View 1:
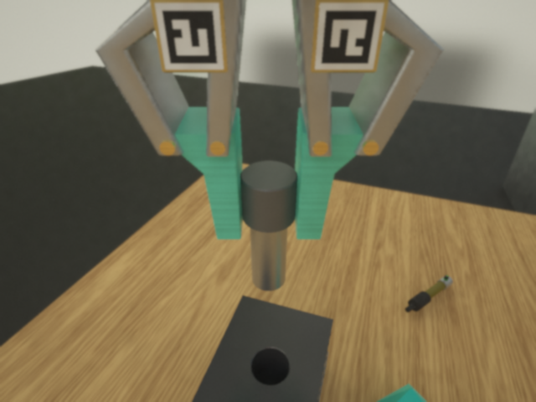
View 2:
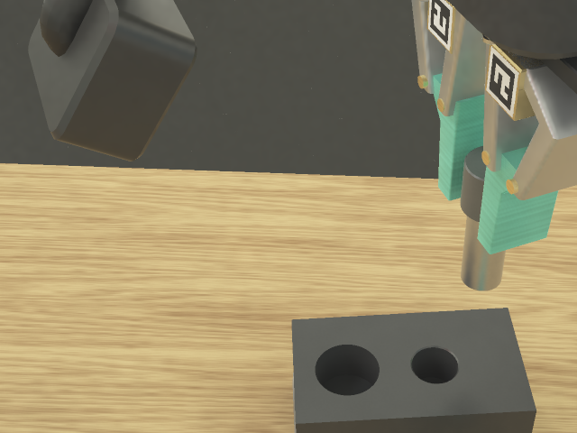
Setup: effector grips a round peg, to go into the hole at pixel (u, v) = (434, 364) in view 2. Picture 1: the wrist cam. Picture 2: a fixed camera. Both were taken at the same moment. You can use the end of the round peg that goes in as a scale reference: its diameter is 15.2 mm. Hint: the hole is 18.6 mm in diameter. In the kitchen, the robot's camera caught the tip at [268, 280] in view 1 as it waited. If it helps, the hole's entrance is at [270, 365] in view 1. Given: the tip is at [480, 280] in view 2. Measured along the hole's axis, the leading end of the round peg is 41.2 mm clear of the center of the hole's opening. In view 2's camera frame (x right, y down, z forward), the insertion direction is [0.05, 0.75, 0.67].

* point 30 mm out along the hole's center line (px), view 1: [270, 328]
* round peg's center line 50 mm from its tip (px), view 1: [268, 189]
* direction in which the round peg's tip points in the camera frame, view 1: [0.00, 0.81, 0.59]
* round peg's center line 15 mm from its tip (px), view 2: [484, 251]
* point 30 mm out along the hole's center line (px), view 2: [439, 314]
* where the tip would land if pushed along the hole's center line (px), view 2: [471, 350]
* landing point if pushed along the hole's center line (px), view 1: [268, 333]

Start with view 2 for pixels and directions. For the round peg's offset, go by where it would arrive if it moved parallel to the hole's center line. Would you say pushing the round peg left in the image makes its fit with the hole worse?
No

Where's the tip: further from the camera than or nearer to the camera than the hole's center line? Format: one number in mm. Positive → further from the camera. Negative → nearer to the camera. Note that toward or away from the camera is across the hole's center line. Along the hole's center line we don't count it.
10

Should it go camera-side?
Yes.

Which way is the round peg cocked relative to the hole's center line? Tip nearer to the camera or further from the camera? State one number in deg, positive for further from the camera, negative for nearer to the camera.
0
